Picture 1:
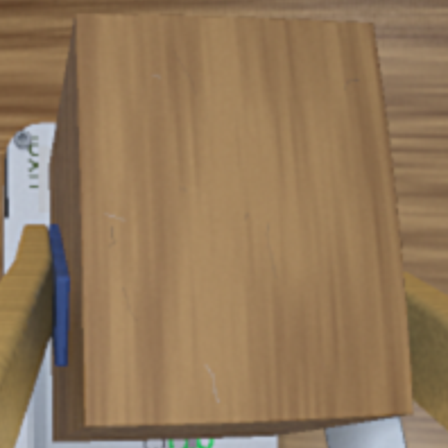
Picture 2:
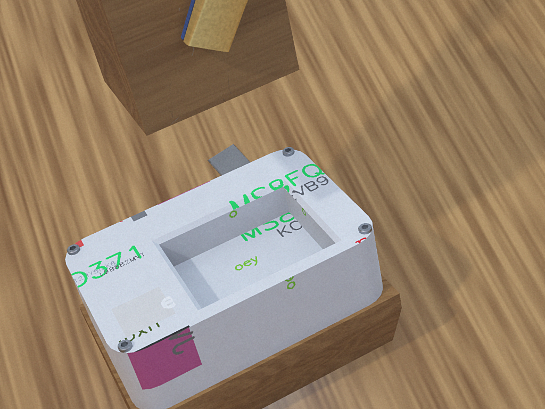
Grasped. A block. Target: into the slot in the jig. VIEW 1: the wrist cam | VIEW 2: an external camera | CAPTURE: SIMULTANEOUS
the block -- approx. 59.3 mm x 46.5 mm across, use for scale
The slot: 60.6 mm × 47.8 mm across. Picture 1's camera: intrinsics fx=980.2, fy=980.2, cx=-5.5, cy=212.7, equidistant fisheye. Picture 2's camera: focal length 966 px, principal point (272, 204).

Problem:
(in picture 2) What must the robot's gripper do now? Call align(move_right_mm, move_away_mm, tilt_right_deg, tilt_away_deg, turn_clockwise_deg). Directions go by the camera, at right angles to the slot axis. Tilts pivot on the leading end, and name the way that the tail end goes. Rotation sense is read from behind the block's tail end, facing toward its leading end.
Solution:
align(-0.3, 0.1, 0, 0, 0)

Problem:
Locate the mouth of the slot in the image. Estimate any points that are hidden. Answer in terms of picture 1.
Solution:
(115, 346)

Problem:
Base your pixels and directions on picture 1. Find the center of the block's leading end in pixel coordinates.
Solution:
(160, 299)

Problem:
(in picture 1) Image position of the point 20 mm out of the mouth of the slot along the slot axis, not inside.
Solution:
(124, 336)

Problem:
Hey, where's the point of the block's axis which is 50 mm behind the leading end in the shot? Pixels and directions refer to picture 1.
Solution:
(210, 246)

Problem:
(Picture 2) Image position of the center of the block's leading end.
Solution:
(199, 76)

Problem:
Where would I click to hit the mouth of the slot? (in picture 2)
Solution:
(244, 240)

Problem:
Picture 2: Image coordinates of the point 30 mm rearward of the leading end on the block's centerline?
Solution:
(178, 2)

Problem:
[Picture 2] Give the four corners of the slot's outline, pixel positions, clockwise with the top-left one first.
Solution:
(157, 241), (282, 183), (335, 239), (200, 305)

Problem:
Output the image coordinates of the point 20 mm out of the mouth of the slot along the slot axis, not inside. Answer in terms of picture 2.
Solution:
(233, 203)

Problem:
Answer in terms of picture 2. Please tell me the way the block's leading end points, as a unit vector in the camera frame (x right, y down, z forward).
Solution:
[0.19, 0.77, 0.61]

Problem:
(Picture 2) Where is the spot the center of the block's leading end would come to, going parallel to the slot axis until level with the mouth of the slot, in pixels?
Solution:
(244, 240)

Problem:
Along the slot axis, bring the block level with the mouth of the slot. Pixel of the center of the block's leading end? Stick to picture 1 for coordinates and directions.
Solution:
(114, 347)
